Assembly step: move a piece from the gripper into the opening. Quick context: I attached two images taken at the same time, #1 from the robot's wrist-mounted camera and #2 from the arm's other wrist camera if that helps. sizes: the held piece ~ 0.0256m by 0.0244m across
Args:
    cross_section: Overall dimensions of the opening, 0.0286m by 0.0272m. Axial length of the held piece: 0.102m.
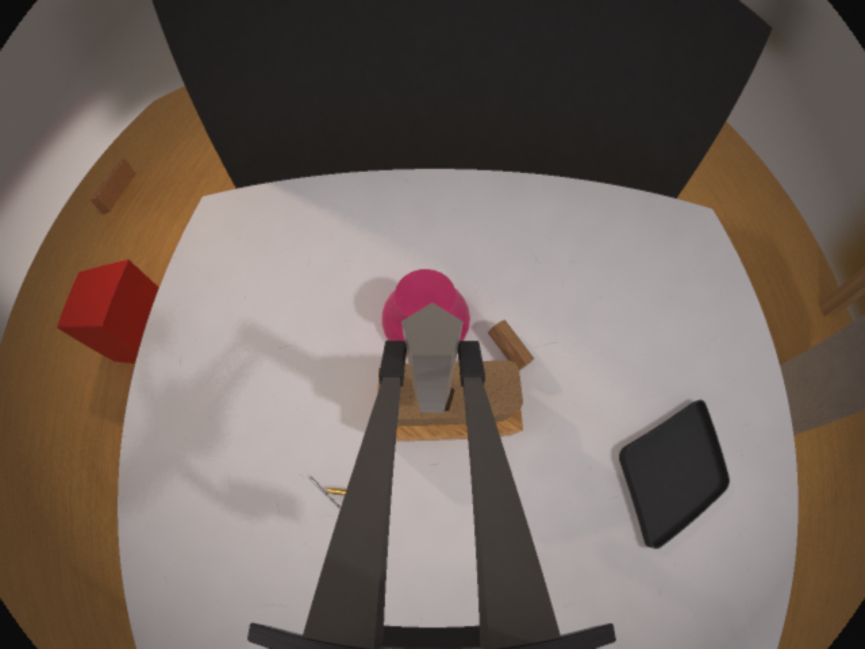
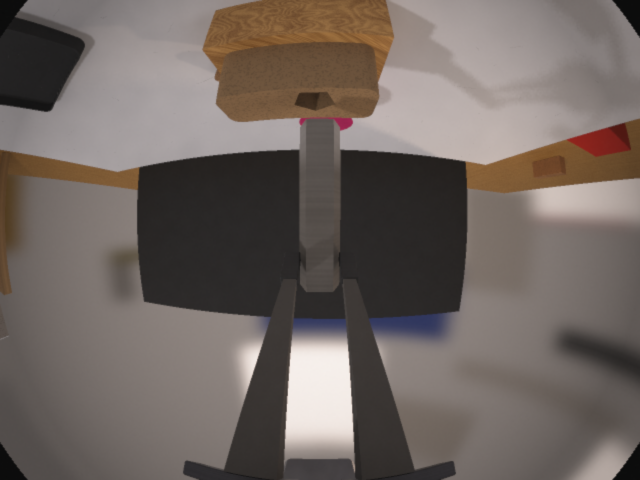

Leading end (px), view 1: [432, 397]
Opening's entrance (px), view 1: [436, 395]
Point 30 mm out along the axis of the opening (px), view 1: [437, 386]
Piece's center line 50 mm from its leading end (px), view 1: [432, 373]
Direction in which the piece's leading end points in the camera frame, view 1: [0.00, 0.48, 0.88]
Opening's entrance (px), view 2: [314, 101]
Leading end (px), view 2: [320, 124]
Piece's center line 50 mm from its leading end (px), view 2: [319, 203]
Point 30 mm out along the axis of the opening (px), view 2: [313, 141]
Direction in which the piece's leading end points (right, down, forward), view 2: [0.00, -0.99, -0.13]
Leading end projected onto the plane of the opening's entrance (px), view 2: [320, 97]
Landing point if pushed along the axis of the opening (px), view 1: [431, 403]

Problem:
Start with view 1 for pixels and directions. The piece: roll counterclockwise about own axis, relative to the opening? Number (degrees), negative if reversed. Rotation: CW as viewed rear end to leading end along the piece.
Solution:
-2

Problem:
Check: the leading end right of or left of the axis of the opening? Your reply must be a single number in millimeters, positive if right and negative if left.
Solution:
-4

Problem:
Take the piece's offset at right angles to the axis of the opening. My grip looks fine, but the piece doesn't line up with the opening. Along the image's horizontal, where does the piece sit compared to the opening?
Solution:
To the left of it.

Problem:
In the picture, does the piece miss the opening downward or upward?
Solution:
It misses downward in the picture.

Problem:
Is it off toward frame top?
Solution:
No

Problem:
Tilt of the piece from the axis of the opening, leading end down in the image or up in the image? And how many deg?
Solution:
Down, 3°

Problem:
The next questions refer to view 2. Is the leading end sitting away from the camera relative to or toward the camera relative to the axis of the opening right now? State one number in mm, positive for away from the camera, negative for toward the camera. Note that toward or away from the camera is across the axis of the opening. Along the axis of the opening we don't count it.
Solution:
-6

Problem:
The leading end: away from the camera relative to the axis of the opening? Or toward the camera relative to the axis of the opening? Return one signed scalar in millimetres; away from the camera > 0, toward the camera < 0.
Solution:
-6
